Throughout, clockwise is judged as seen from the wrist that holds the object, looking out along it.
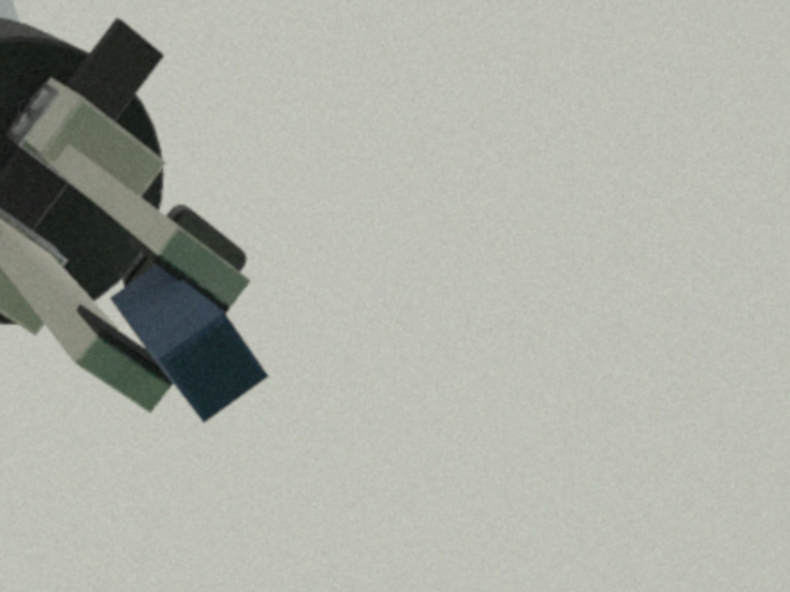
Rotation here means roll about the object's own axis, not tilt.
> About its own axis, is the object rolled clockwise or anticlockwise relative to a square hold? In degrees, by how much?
Anticlockwise, 18.3 degrees
